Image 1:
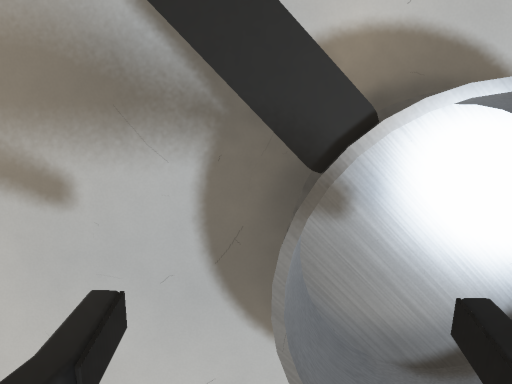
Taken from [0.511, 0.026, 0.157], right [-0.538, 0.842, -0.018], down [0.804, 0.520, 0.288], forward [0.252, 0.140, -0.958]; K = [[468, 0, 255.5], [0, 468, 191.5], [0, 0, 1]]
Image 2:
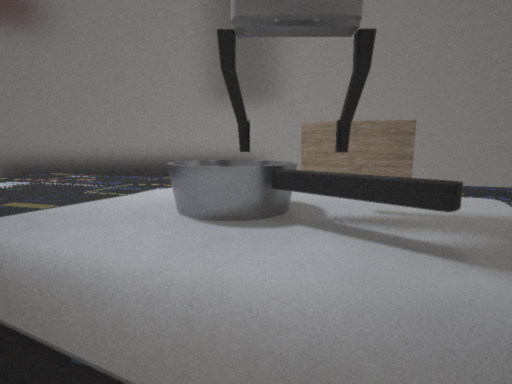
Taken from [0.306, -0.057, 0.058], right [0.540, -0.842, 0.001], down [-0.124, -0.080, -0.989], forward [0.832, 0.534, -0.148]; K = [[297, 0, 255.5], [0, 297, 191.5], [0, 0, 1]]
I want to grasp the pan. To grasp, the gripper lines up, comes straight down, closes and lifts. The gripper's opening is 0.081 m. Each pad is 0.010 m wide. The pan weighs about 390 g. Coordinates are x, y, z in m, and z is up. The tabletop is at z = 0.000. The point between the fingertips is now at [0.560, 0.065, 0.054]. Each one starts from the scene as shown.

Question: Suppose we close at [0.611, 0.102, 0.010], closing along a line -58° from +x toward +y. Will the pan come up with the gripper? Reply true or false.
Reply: false

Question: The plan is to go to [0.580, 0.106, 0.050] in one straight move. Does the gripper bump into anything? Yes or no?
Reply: No

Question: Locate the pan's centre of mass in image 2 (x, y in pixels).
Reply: [240, 192]

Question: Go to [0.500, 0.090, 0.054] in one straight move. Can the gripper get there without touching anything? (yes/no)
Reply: yes

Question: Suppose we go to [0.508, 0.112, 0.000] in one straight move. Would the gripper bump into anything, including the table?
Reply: Yes
